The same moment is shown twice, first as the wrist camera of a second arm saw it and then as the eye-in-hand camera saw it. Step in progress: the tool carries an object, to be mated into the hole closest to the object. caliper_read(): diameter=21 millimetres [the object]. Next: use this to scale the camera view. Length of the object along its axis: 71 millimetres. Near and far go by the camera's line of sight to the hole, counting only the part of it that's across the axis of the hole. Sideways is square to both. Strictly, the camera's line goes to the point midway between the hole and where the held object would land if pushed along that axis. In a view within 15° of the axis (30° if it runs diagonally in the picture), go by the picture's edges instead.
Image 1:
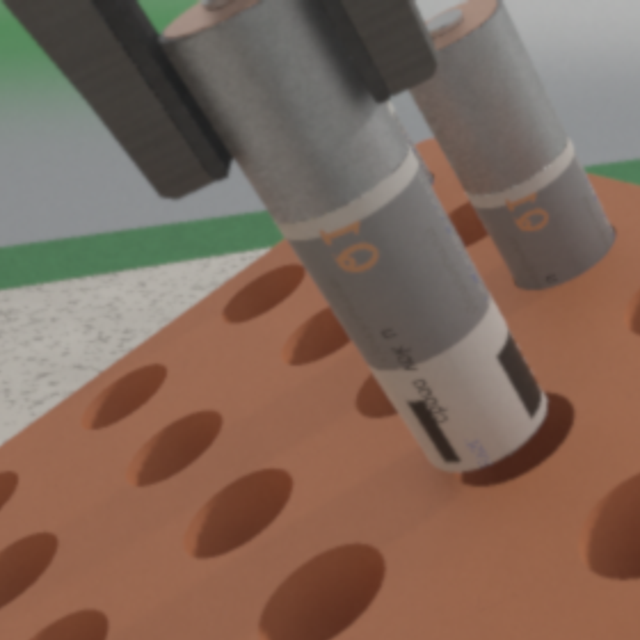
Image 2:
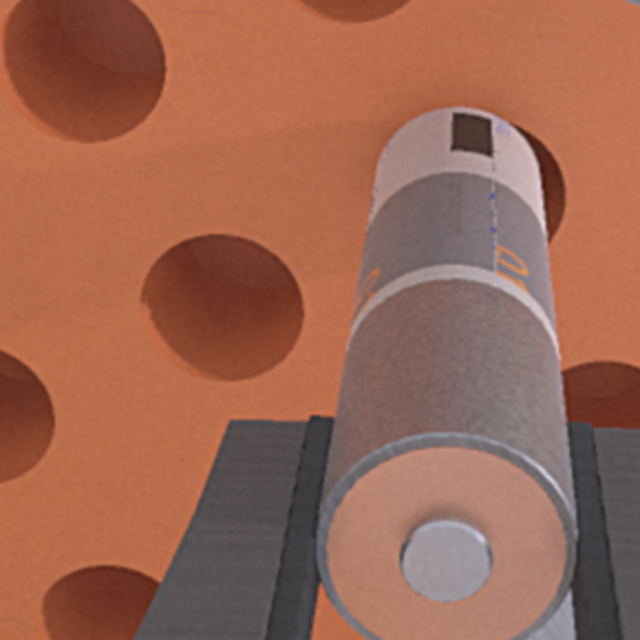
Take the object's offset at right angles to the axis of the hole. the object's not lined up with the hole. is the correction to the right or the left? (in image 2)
to the right
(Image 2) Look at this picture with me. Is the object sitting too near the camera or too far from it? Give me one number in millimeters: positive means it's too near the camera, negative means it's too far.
+2.5 mm
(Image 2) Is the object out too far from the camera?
No
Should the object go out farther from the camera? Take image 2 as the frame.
Yes
